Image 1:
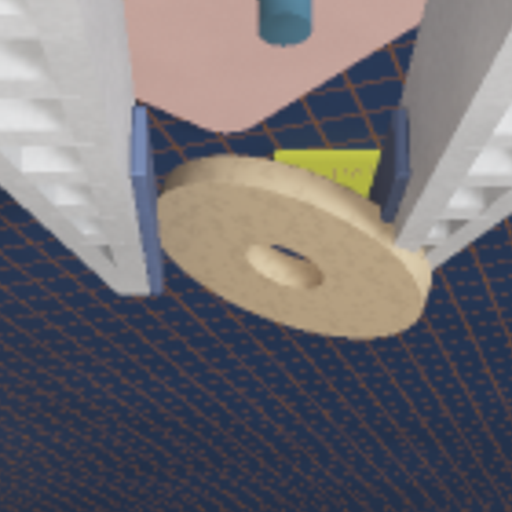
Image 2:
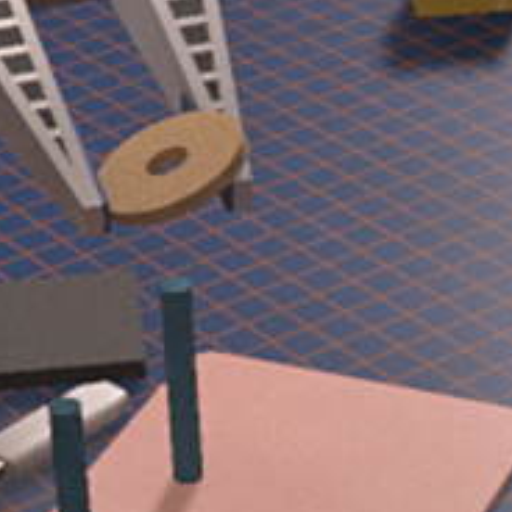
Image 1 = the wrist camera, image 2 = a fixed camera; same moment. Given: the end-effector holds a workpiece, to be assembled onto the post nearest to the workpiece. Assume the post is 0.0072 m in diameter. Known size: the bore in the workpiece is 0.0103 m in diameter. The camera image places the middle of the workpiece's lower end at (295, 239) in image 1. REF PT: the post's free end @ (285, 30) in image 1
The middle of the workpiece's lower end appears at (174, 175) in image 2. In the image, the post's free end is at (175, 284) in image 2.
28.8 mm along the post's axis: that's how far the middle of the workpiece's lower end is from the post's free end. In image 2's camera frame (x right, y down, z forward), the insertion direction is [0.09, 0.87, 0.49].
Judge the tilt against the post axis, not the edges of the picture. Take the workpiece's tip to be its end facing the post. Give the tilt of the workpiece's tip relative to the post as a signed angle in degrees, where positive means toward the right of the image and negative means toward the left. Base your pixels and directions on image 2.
+20.1°
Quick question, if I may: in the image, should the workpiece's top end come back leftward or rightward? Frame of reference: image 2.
It should come back 20.1° rightward.
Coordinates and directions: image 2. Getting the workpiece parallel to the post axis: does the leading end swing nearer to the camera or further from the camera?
nearer
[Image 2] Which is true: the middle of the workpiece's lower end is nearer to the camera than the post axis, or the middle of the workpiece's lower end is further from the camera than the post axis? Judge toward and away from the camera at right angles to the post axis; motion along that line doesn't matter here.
nearer
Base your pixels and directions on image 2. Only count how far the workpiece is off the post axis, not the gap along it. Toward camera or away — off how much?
2 mm toward the camera.
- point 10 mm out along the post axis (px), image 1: (286, 97)
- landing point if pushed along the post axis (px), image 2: (181, 289)
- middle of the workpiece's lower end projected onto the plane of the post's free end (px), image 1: (291, 41)
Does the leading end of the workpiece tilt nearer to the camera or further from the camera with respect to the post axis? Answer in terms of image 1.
further
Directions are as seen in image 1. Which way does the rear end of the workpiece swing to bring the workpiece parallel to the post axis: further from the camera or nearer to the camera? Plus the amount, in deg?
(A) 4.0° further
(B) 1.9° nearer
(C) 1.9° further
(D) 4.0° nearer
C
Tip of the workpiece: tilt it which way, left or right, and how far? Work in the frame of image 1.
20.4° to the left
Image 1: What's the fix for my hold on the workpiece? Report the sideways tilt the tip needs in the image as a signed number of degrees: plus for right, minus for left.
-20.4°
